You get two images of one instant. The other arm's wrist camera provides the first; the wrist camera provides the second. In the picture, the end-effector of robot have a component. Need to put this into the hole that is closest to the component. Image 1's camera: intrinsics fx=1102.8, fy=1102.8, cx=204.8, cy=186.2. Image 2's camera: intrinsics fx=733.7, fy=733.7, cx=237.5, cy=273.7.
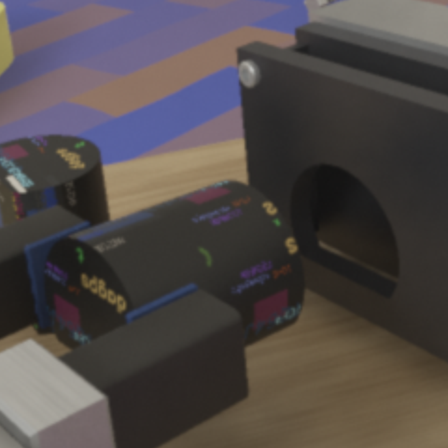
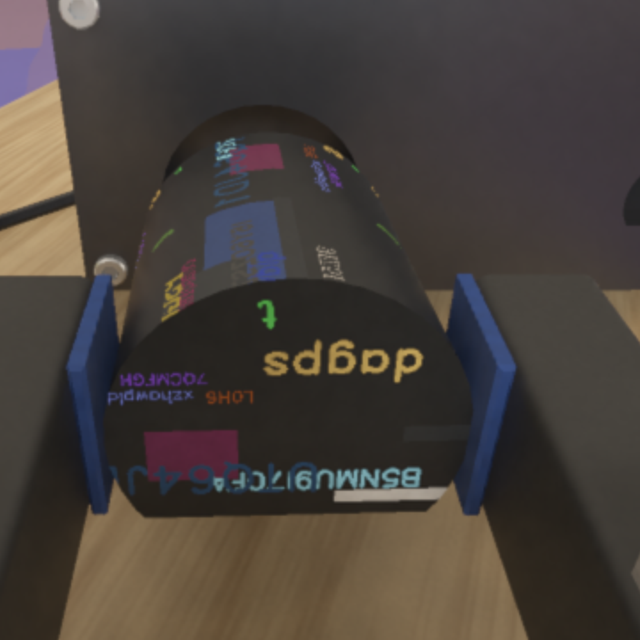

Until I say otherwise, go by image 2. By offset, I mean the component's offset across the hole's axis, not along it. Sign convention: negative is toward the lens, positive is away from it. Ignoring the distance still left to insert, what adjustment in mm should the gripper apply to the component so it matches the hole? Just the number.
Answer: 6.2
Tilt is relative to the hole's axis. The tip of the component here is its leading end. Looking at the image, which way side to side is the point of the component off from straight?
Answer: Left
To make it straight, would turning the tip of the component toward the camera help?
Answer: Yes
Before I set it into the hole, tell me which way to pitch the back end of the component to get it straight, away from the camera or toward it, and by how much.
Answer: Away from the camera by 4°
